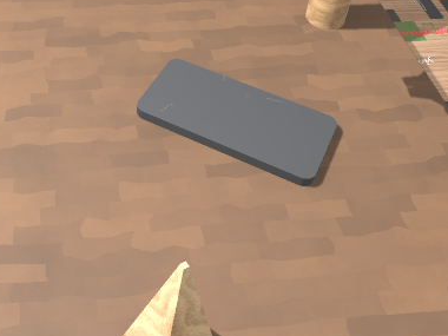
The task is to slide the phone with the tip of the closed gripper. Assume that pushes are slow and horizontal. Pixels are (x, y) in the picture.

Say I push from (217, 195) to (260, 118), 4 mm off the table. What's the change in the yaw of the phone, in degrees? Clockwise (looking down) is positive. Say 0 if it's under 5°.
-39
